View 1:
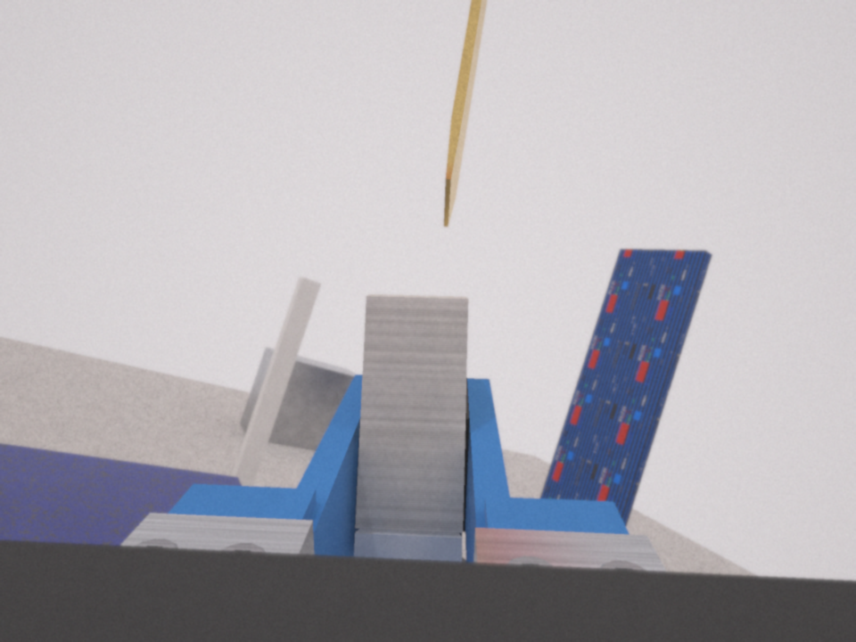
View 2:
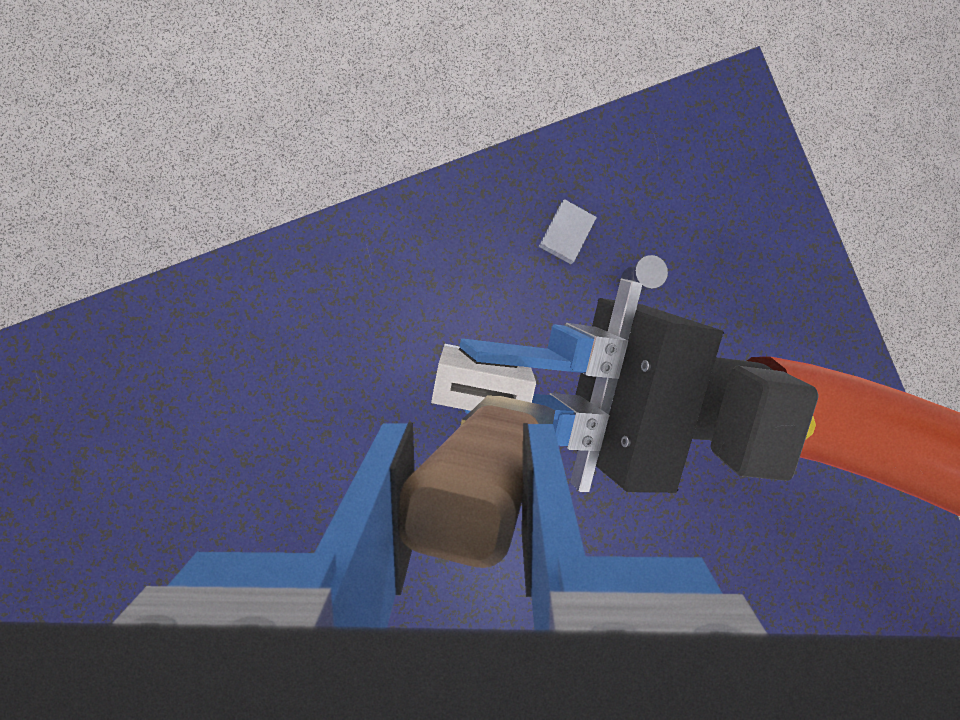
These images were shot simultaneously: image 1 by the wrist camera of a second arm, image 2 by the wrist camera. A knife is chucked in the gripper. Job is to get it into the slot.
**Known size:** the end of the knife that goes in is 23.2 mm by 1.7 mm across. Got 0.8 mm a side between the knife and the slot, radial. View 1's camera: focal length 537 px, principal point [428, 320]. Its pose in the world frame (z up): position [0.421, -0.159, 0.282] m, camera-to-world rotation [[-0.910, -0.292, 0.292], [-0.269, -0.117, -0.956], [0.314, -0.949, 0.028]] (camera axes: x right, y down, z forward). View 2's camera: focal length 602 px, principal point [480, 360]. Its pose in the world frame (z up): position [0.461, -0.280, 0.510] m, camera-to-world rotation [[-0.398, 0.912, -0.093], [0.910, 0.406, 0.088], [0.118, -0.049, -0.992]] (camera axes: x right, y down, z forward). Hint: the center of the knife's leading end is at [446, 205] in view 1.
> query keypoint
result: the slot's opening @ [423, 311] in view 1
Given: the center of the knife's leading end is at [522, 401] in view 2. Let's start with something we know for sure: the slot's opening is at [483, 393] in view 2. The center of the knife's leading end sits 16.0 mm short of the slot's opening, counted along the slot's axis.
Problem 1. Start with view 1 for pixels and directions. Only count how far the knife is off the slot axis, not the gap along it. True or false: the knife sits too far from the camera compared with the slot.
False

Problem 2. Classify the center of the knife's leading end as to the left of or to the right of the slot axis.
Right

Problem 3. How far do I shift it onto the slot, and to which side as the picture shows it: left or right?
4 mm to the left

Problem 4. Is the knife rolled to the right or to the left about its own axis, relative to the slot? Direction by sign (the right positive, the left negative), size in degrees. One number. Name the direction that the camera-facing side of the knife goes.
1

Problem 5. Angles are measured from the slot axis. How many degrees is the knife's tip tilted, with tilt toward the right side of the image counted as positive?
-7°

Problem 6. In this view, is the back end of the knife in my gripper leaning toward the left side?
No

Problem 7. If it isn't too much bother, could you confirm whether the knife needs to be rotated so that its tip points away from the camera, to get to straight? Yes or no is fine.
Yes

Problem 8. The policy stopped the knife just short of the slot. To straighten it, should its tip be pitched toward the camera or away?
Its tip should be pitched away from the camera.

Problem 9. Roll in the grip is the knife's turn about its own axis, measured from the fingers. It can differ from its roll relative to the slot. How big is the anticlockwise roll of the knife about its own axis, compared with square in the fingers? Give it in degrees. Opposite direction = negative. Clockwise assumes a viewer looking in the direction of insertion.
-11

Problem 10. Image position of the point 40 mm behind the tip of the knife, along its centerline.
[478, 13]

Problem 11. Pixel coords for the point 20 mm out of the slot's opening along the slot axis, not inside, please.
[426, 206]

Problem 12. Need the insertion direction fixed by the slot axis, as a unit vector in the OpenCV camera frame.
[-0.03, 0.99, -0.11]

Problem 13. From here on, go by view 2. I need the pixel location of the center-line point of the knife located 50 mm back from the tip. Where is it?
[507, 428]

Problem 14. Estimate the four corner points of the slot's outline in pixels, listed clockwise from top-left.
[451, 382], [516, 395], [514, 403], [450, 390]

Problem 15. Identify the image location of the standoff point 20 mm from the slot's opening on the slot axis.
[483, 409]

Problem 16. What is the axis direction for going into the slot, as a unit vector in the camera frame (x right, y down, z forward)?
[0.00, -0.22, 0.98]

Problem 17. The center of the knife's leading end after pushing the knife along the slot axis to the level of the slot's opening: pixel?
[519, 389]

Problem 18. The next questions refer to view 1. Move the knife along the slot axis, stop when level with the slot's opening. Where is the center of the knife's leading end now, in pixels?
[444, 301]

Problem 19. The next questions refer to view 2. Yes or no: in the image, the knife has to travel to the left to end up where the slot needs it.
Yes

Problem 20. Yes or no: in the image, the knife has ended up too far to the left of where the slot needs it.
No
